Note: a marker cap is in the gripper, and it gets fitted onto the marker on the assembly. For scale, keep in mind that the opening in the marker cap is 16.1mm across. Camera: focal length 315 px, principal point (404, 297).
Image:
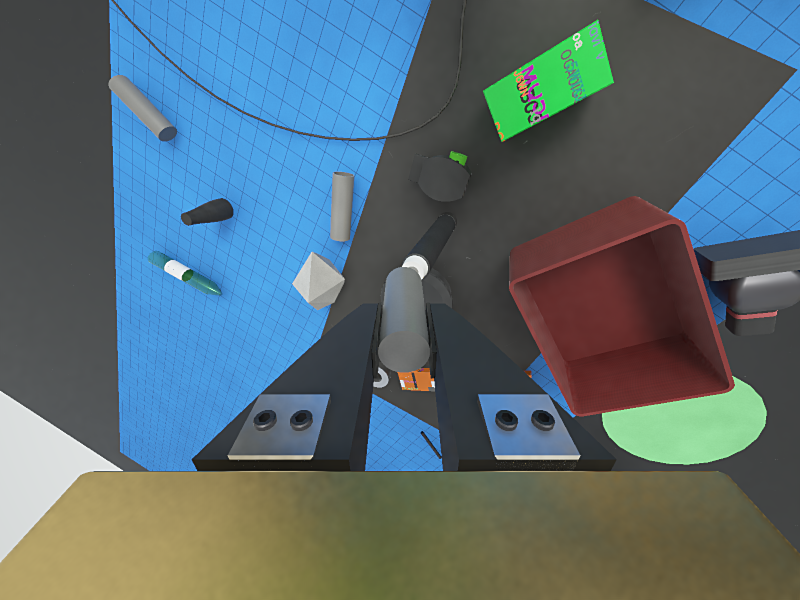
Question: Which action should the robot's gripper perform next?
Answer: Swing the marker cap's tail end 17° to the left, pivoting on its leading end. Then slide it straight on.
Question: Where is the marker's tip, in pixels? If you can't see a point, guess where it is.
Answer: (409, 275)
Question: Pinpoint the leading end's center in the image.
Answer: (403, 283)
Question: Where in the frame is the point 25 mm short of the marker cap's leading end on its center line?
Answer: (403, 307)
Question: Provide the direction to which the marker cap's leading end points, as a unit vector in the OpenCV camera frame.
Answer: [0.00, -0.47, 0.88]
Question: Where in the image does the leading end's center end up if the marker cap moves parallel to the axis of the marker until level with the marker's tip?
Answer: (409, 275)
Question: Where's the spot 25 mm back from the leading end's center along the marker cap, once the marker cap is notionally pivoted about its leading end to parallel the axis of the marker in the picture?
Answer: (387, 306)
